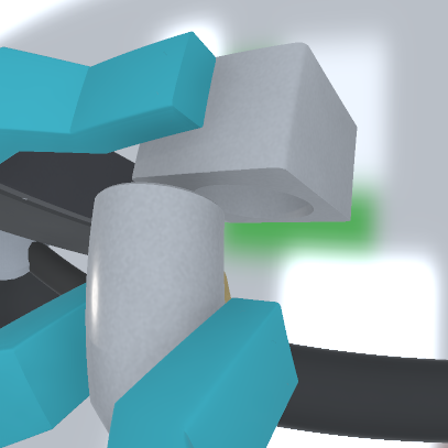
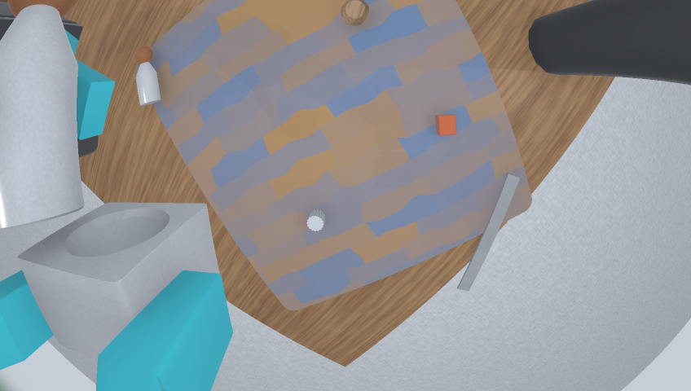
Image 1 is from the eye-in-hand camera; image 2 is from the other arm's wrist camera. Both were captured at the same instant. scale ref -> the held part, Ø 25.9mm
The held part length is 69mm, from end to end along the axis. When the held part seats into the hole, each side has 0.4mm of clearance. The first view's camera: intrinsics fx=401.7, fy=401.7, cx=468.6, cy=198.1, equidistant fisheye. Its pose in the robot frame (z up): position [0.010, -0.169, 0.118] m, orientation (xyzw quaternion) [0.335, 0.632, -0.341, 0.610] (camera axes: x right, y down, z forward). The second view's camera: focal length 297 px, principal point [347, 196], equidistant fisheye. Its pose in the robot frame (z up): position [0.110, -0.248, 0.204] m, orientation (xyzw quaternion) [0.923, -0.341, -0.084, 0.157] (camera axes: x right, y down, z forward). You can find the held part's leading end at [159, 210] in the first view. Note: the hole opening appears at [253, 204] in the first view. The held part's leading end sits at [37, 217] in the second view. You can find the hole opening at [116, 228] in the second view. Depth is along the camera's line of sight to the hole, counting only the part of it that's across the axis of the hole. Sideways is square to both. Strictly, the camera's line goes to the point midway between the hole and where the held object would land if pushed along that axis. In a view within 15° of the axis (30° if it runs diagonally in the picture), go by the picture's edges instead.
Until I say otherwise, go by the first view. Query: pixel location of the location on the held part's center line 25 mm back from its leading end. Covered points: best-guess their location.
[157, 352]
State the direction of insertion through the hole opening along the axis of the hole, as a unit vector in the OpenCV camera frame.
[-0.02, -0.96, 0.28]
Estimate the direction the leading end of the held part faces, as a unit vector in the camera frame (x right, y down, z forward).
[-0.17, -0.93, 0.34]
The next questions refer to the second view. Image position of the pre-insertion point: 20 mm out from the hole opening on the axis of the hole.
[98, 138]
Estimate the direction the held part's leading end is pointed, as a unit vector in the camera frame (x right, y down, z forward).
[0.06, 0.98, 0.17]
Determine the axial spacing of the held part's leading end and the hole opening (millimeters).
6 mm
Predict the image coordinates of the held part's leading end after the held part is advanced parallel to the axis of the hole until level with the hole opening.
[44, 241]
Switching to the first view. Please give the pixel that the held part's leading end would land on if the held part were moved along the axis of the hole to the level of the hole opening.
[164, 179]
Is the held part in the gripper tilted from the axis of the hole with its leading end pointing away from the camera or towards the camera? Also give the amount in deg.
Away, 8°
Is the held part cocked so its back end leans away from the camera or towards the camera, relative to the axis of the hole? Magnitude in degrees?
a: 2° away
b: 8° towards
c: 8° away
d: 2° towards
b
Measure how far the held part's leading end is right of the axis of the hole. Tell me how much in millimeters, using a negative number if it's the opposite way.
-19
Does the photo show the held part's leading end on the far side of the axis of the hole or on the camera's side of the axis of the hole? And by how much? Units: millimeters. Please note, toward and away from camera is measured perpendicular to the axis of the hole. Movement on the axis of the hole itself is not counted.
Camera's side, 8 mm
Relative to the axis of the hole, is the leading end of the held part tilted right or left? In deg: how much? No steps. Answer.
Left, 4°
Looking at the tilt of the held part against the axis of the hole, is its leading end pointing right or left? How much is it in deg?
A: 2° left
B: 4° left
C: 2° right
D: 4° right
B
